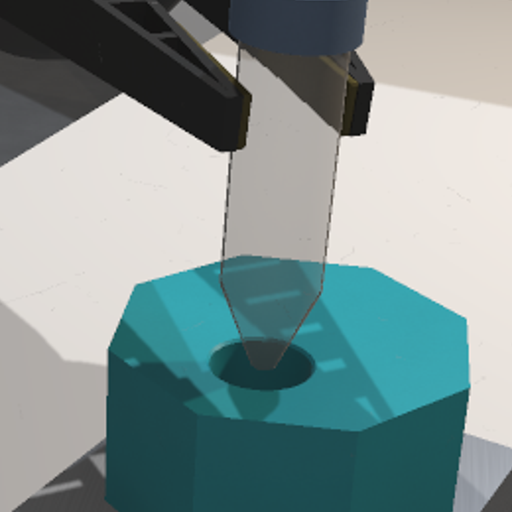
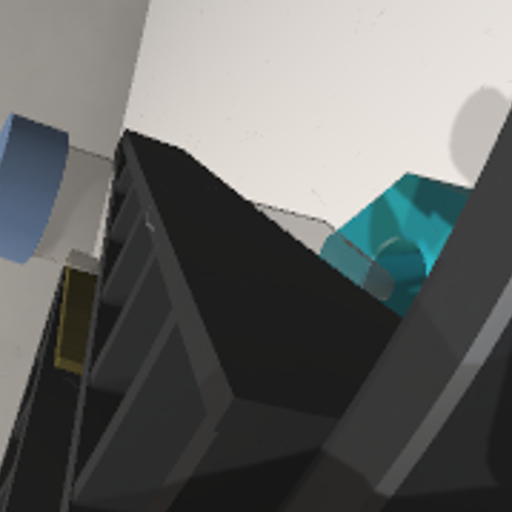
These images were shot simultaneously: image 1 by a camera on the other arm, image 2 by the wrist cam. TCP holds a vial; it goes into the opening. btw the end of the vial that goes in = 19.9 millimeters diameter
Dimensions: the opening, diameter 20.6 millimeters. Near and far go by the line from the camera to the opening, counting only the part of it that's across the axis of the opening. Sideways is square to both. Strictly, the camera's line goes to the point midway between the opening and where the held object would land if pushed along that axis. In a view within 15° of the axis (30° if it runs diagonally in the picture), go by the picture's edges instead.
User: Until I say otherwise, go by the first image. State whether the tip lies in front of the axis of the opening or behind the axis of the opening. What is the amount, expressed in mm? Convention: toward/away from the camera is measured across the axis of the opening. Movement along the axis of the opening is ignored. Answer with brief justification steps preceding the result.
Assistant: The first image: tip at (263, 364), opening at (261, 362)
The second image: tip at (386, 287), opening at (389, 290)
Let g be the gap along the axis, d the offset away from the first image's camera, and s the offset to the right in the first image
s ≈ 0.5 mm
In the first image it looks -0.2 mm out along the axis: 0.88 g + 0.48 d = -0.2
In the second image it looks -0.5 mm across the axis (down is positive): 0.82 d + 0.57 s = -0.5
Solving: g = 0.3 mm, d = -1.0 mm
Answer: 1.0 mm in front
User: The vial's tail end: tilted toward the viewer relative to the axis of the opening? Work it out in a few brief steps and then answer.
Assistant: If it were straight, the vial would be seen about 61° from end-on
It's seen about 59° from end-on
Its tail end leans 61 - 59 = 2° toward the viewer, so its tip points away from the viewer
Answer: Yes
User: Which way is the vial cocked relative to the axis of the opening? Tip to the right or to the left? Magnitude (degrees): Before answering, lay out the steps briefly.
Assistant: Tip at (263, 364)
50 mm back along its center line: (286, 128)
If it were straight, that would be at (280, 124)
The difference has a component of 6.1 px to the right
At about 5.49 px/mm, that's 6.1 / 5.49 = 1.1 mm
Its tail end leans asin(1.1 / 50) = 1° that way, so its tip points to the left
Answer: 1 degree left
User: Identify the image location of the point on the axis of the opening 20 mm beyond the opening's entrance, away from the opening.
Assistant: (267, 271)
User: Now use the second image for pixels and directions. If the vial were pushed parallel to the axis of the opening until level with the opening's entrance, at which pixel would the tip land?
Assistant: (387, 287)
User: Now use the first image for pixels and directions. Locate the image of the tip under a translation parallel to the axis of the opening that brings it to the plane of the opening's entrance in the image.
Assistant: (263, 365)
